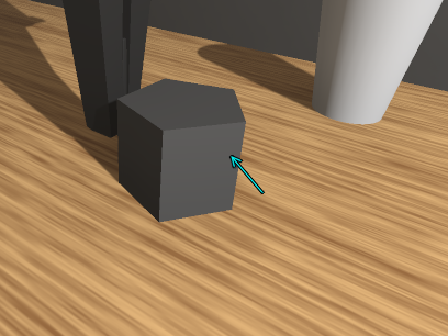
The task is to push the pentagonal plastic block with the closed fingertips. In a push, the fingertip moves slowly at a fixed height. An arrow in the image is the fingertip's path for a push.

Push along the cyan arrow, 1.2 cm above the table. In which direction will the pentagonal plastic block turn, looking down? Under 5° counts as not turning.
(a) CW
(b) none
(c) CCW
c
